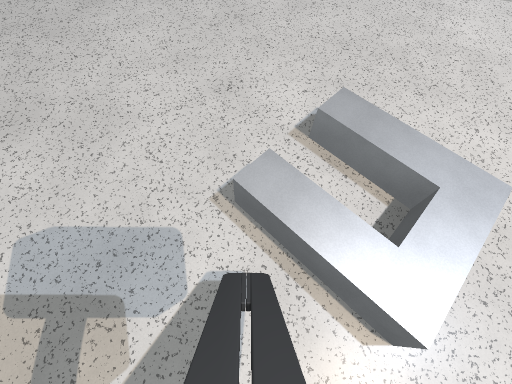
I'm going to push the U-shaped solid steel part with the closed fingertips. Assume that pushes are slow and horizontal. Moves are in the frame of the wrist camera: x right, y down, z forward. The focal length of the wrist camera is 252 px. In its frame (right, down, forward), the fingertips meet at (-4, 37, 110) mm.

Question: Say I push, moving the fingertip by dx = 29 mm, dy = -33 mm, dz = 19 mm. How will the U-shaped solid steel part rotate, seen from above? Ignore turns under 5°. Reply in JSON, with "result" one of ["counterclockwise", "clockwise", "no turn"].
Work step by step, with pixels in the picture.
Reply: The push goes from (246, 276) to (304, 199).
In the picture, it goes mostly up.
The center of mass is at (374, 202). Projected to the push's height, it's at (382, 195).
The push's line passes left of the center of mass.
Pushing up, left of the center of mass, turns it clockwise.
Answer: {"result": "clockwise"}
